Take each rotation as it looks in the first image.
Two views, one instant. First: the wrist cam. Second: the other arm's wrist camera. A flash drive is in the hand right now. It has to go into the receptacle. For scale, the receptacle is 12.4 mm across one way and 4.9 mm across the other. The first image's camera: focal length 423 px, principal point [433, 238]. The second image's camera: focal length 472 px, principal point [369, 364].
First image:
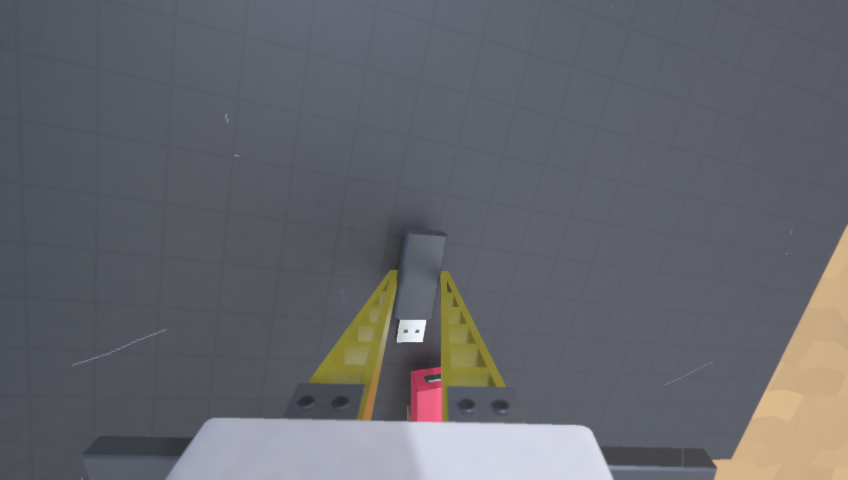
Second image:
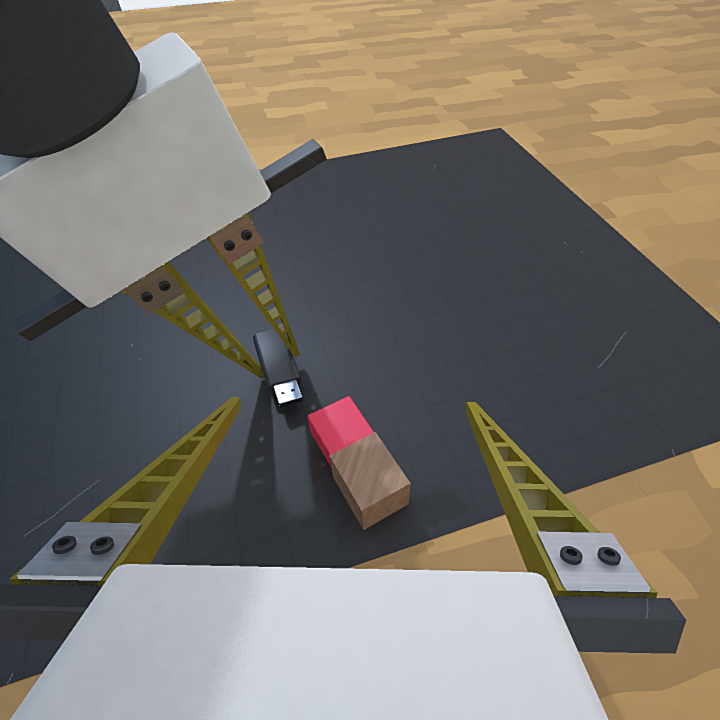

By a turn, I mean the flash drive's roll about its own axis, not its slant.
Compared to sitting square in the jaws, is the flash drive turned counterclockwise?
yes
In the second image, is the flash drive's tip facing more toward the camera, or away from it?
toward
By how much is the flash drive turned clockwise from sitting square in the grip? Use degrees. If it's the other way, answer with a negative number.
-17
